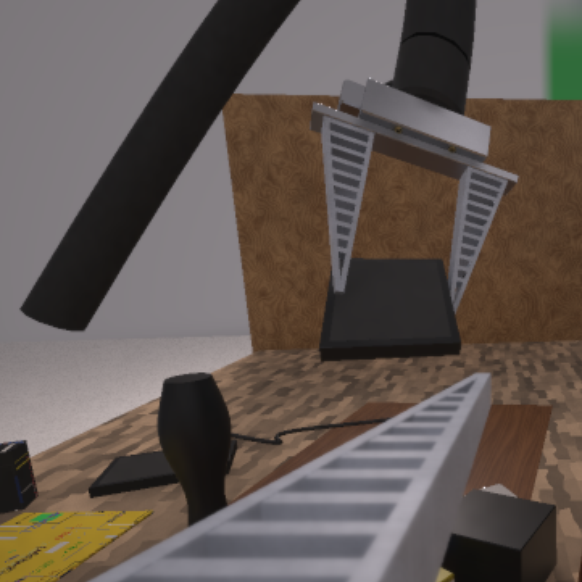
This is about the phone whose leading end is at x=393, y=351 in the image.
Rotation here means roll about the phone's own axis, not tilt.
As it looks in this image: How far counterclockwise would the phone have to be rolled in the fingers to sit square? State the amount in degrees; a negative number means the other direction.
-15.9
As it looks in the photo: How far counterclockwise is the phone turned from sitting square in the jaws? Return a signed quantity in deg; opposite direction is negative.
15.9
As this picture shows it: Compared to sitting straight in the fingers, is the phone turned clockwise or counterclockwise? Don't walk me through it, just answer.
Counterclockwise
